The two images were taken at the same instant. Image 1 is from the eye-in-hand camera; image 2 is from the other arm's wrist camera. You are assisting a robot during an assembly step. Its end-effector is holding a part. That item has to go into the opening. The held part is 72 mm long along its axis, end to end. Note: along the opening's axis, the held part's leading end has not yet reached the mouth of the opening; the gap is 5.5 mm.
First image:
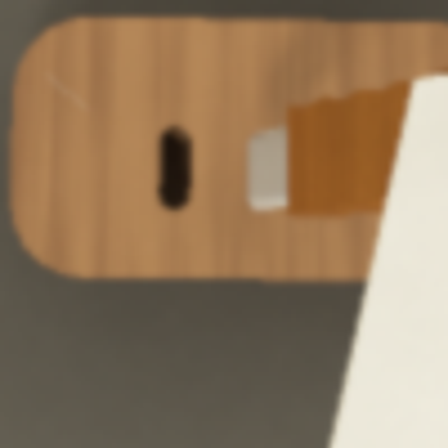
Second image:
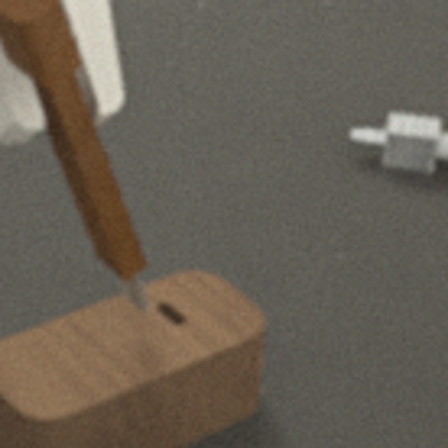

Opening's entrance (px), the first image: [174, 168]
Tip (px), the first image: [258, 171]
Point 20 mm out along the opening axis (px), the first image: [190, 157]
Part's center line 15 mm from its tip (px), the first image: [334, 158]
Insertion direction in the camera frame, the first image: [-0.11, 0.16, 0.98]
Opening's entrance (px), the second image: [170, 313]
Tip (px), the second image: [137, 300]
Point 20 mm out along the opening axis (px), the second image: [173, 224]
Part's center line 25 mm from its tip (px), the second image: [101, 208]
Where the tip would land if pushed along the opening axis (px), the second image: [137, 325]
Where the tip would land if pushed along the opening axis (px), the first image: [252, 173]

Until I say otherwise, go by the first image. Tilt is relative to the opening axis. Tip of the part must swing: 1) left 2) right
2

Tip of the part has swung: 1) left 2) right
1

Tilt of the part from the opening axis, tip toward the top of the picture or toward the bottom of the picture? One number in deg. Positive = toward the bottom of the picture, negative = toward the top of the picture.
2

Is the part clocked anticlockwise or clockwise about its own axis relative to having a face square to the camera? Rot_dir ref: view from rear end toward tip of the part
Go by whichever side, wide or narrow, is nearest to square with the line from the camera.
Clockwise

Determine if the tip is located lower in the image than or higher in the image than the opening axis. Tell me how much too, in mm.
0 mm

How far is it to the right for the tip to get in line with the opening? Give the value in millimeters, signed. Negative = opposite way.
-7

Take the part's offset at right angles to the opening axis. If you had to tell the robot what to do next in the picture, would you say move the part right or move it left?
I'd say move it left.

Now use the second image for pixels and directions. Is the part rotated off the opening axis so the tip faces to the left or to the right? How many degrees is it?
15° right
